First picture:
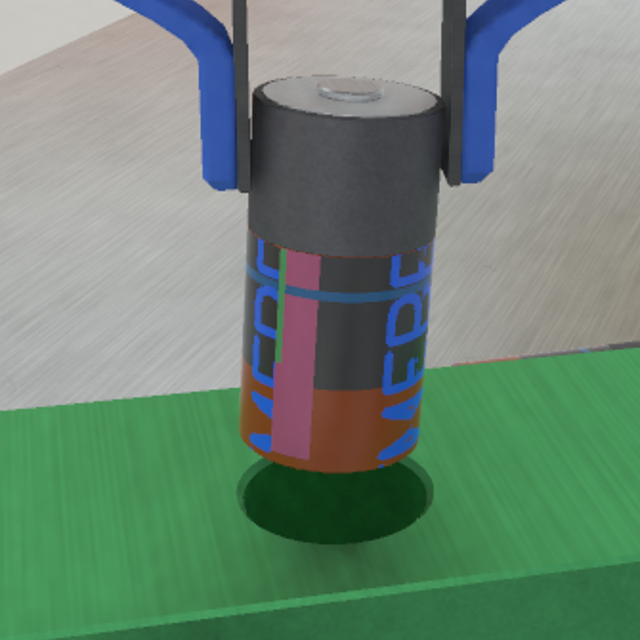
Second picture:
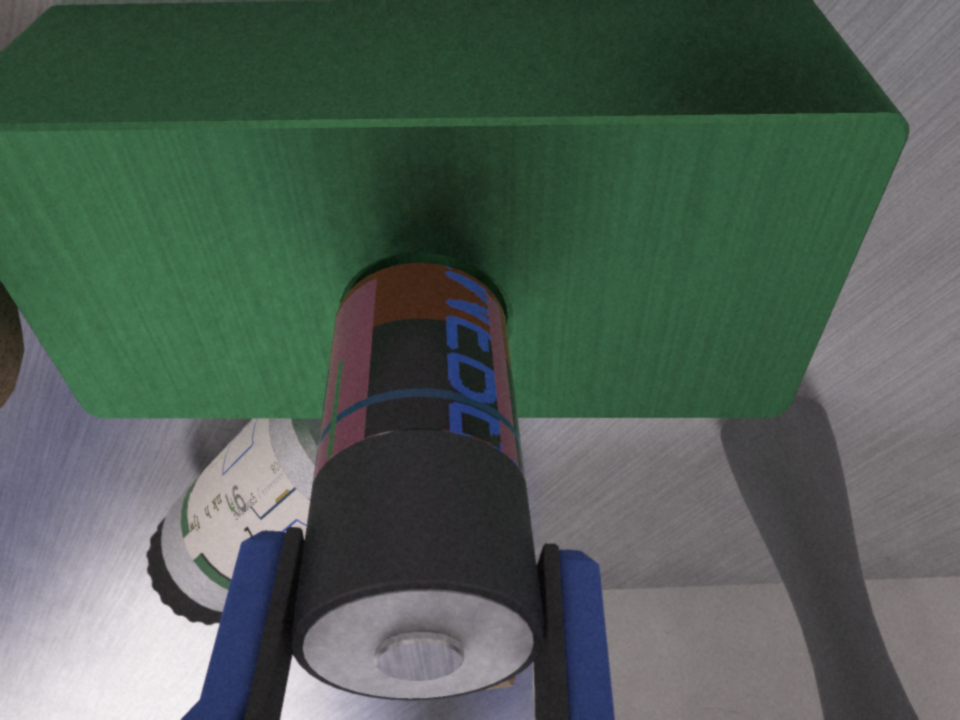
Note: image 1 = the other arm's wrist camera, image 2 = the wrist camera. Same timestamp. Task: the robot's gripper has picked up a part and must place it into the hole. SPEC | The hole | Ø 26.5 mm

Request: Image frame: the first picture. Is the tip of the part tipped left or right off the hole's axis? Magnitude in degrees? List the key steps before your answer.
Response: Tip at [329, 433]
50 mm back along its center line: [349, 94]
If it were straight, that would be at [327, 100]
The difference has a component of 23.0 px right
At about 7.51 px/mm, that's 23.0 / 7.51 = 3.1 mm
Its rear end leans asin(3.1 / 50) = 4° that way, so its tip points left
Final answer: 4° left

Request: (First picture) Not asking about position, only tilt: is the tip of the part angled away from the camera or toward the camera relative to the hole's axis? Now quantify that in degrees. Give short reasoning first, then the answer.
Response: Tip at [329, 433]
50 mm back along its center line: [349, 94]
If it were straight, that would be at [327, 100]
The difference has a component of 7.2 px away from the camera
At about 2.16 px/mm, that's 7.2 / 2.16 = 3.3 mm
Its rear end leans asin(3.3 / 50) = 4° that way, so its tip points toward the camera
Final answer: 4° toward

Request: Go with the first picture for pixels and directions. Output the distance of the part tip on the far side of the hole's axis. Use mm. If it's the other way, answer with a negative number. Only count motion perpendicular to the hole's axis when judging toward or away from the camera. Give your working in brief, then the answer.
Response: The first picture: tip at [329, 433], hole at [335, 489]
The second picture: tip at [421, 331], hole at [426, 321]
Let g be the gap along the axis, d the offset away from the first picture's camera, and s the offset to the right in the first picture
s ≈ -0.9 mm
In the first picture it looks 7.9 mm out along the axis: 0.86 g + 0.52 d = 7.9
In the second picture it looks 1.6 mm out along the axis: 0.69 g - 0.73 d + 0.03 s = 1.6
Solving: g = 6.7 mm, d = 4.1 mm
Final answer: +4.1

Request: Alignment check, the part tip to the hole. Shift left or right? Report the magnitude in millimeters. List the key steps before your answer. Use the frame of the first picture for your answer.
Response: Tip at [329, 433], hole at [335, 489]
Gap along the axis ≈ 6.8 mm
Pushed straight in, it lands at [329, 474]
Its miss has a component of 6.0 px left
Scale that way ≈ 6.92 px/mm
Offset = 6.0 / 6.92 = 0.9 mm
Final answer: 0.9 mm right
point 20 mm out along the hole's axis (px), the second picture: [417, 416]
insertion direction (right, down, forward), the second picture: [0.02, -0.72, 0.69]
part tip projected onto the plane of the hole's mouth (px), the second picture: [424, 301]
